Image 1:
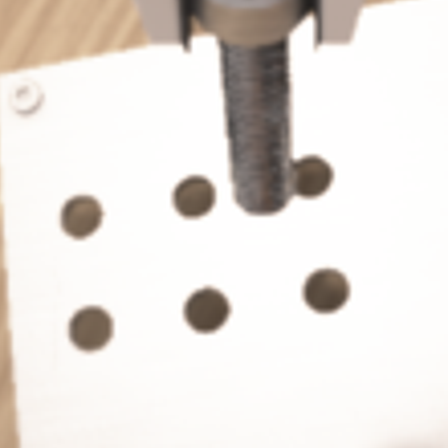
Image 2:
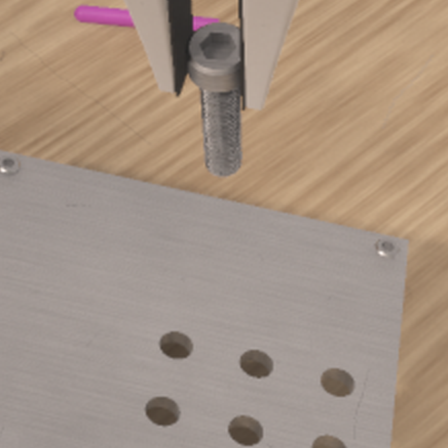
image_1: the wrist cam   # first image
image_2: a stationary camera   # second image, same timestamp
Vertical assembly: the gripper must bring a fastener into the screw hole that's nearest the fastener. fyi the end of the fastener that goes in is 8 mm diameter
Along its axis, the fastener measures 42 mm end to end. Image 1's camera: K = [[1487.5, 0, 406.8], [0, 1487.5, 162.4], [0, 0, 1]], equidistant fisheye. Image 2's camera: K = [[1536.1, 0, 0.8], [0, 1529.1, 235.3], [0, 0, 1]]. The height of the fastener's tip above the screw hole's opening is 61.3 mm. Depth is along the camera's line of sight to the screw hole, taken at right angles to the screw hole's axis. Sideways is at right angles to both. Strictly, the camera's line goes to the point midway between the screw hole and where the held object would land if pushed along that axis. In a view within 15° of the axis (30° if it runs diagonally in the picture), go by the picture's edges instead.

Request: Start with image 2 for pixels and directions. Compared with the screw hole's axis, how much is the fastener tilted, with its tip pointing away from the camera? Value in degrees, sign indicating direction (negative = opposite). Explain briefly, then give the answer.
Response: If it were straight, the fastener would be seen about 44° from end-on
It's seen about 31° from end-on
Its top leans 44 - 31 = 13° nearer to the camera, so its tip points further from the camera
Final answer: 13
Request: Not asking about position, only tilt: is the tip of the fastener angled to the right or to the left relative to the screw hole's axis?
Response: Right
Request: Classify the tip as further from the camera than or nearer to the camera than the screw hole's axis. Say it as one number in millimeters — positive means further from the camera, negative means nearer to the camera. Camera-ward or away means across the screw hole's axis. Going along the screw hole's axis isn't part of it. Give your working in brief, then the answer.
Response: Image 2: tip at (223, 162), screw hole at (176, 345)
Image 1: tip at (262, 192), screw hole at (326, 290)
Let g be the gap along the axis, d the offset away from image 2's camera, and s the offset to the right in image 2
s ≈ -0.3 mm
In image 2 it looks 40.3 mm out along the axis: 0.6 g + 0.8 d = 40.3
In image 1 it looks 13.9 mm out along the axis: 0.3 g - 0.89 d + 0.35 s = 13.9
Solving: g = 60.8 mm, d = 4.8 mm
Final answer: 4.8
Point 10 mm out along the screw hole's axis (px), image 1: (317, 273)
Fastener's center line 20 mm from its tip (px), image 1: (256, 92)
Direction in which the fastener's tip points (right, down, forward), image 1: [-0.05, 0.56, 0.82]
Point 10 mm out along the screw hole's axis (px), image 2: (182, 320)
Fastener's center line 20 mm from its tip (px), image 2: (221, 110)
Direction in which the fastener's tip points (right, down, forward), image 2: [0.15, 0.48, 0.86]
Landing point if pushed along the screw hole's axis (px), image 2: (179, 330)
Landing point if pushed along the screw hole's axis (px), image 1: (330, 318)
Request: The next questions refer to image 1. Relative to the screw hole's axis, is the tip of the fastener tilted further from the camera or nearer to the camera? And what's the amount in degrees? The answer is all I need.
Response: 9 degrees nearer
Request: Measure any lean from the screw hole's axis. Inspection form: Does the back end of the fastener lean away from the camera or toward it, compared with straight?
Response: The back end leans 9° away from the camera.
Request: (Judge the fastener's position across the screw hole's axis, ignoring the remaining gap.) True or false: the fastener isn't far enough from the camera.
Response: True
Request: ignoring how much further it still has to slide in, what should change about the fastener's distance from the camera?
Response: make it farther
